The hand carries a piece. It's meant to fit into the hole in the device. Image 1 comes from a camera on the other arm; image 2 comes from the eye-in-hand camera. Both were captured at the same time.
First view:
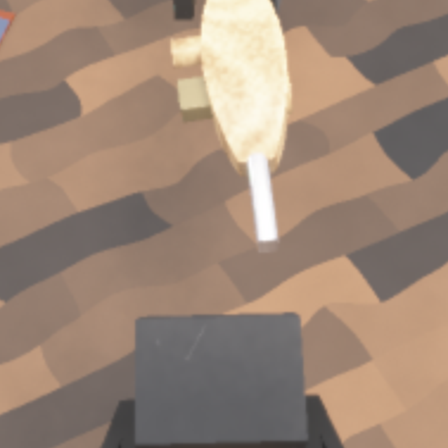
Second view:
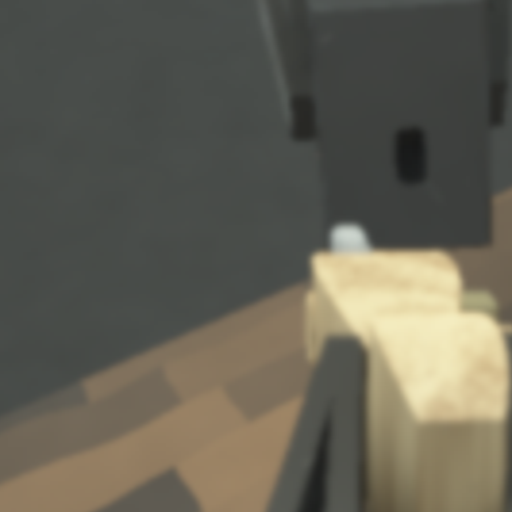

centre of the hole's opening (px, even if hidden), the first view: (213, 366)
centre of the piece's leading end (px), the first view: (268, 246)
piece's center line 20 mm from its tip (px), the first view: (251, 122)
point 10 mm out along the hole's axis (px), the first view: (211, 301)
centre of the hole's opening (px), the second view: (410, 156)
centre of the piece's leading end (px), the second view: (346, 256)
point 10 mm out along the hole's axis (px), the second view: (418, 189)
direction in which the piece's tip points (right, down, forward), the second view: [-0.15, -0.24, 0.96]
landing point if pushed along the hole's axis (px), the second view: (338, 184)
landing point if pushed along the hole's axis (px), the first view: (274, 371)
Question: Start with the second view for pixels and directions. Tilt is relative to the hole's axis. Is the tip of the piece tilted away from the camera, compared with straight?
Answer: Yes
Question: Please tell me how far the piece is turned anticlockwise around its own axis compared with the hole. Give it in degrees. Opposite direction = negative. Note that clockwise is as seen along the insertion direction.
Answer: -4.6
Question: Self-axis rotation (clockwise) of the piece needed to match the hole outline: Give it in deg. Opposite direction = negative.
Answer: -4.6
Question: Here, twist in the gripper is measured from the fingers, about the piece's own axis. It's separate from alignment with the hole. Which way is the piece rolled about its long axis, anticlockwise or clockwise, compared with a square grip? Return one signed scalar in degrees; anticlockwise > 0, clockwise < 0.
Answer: -2.3
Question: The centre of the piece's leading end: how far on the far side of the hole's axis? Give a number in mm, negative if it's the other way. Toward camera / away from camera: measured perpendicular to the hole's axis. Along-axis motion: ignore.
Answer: 2
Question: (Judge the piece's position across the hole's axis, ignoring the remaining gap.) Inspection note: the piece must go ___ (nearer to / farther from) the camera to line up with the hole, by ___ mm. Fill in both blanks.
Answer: Nearer to, 2 mm
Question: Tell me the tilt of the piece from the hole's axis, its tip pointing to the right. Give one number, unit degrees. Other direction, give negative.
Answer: -6.0
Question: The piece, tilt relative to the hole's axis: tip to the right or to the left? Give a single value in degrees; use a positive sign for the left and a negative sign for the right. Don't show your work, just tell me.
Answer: 6.0
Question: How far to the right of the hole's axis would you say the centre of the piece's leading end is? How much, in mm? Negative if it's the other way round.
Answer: -9
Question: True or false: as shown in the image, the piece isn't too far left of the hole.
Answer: False
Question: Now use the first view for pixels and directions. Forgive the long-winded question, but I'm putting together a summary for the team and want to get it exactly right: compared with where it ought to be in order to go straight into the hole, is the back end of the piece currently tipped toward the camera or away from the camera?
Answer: Toward
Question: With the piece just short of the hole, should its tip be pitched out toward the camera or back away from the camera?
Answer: Out toward the camera
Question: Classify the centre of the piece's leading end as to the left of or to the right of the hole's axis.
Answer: right
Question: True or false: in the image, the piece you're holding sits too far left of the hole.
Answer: False
